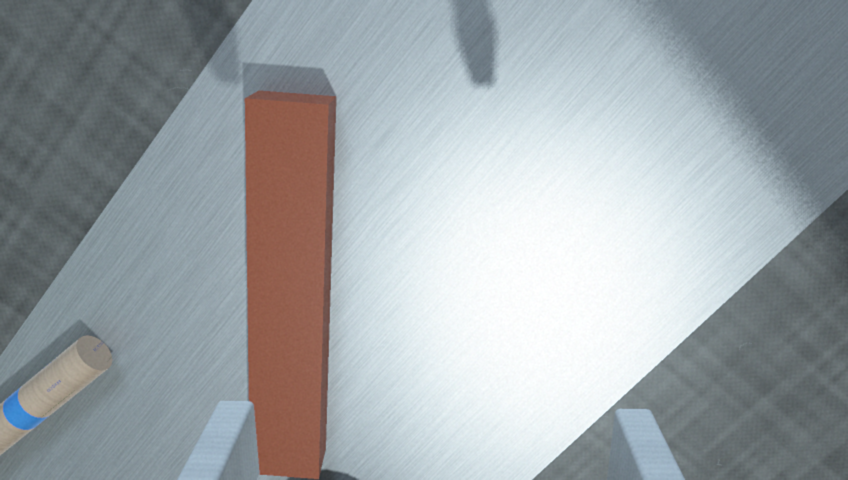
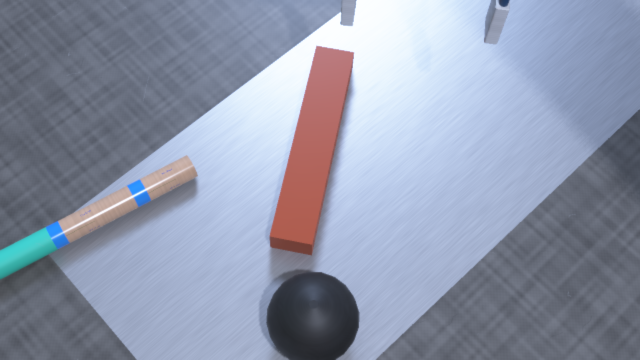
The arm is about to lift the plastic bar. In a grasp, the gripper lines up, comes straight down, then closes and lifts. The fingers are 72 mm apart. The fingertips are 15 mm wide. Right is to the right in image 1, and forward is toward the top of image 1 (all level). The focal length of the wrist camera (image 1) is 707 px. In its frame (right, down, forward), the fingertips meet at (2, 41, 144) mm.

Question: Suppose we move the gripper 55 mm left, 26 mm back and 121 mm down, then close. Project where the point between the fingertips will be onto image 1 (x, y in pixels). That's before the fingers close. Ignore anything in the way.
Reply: (290, 305)

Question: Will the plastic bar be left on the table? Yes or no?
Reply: No
